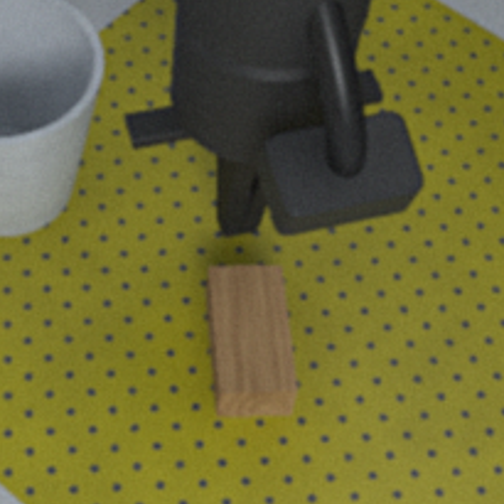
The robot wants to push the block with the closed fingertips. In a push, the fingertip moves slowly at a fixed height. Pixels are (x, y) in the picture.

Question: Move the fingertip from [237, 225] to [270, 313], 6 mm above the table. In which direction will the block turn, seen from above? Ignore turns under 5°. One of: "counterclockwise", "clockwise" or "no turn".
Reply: clockwise
